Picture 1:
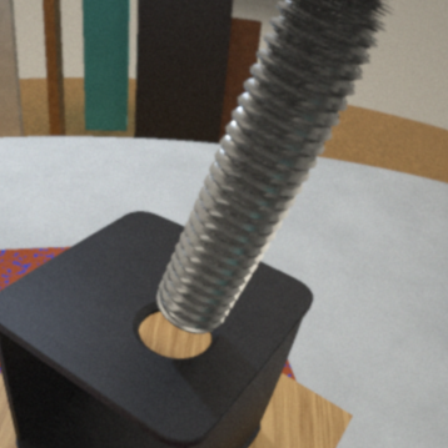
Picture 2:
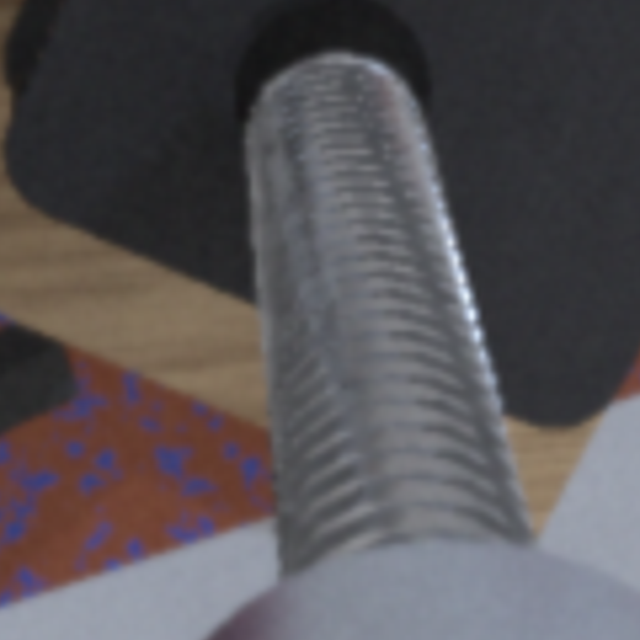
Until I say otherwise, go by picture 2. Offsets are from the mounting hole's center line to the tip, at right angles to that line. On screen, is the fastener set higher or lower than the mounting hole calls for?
lower

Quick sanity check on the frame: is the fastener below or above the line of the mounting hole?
Below

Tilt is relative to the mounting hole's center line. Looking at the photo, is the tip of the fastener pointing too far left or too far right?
It's pointing too far right.

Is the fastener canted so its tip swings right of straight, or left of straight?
Right

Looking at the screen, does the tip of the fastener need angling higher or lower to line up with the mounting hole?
Lower

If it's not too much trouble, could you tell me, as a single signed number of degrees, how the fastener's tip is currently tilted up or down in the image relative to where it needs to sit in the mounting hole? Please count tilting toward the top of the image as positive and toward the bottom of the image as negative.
+13°
